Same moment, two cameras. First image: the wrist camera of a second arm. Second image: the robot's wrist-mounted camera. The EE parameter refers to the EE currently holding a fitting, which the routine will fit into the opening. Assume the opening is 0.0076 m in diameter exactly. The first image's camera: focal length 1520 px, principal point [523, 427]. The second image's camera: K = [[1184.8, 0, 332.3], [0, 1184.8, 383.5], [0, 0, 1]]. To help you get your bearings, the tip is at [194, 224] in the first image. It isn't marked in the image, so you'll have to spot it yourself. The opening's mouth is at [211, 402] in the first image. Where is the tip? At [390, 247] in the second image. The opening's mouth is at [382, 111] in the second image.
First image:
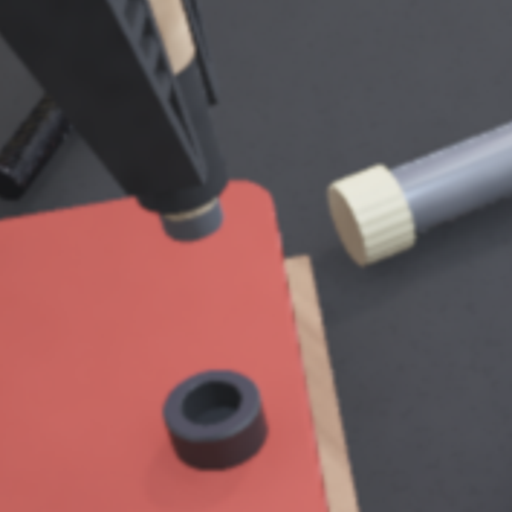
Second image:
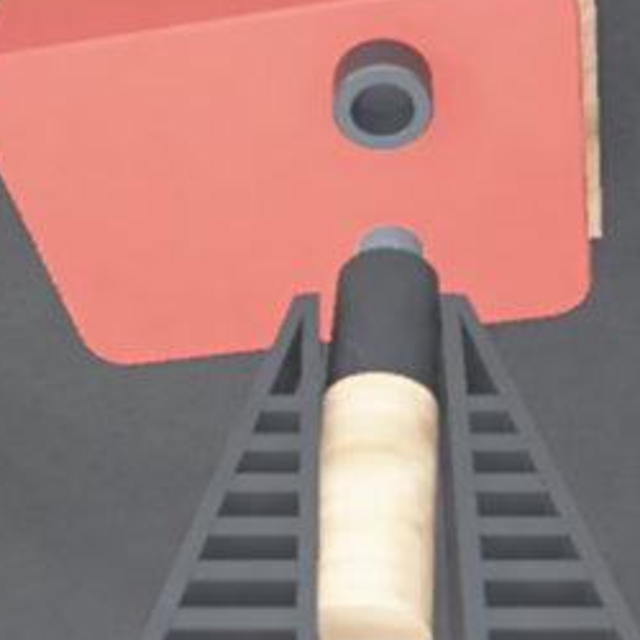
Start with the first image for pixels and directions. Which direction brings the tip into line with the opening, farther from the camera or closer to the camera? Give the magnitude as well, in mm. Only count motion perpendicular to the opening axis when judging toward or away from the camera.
1.6 mm farther
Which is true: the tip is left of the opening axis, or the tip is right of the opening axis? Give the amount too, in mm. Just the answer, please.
3.5 mm right
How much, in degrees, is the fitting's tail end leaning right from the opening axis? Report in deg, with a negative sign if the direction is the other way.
-2.2
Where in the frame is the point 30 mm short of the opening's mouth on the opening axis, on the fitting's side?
[157, 212]
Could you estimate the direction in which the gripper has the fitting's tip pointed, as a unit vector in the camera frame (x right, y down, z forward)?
[0.10, 0.71, 0.69]
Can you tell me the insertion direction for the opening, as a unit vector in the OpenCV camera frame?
[0.05, 0.68, 0.73]
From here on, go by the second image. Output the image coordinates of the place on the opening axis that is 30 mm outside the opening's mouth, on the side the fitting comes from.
[384, 285]
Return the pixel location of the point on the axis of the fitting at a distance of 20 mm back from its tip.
[380, 405]
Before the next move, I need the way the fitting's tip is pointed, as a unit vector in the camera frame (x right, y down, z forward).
[0.08, -0.78, 0.62]
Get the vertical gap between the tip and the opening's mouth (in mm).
28.5
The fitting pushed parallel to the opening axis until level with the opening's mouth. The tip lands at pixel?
[388, 83]
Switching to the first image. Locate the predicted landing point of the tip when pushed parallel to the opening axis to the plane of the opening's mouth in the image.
[241, 403]
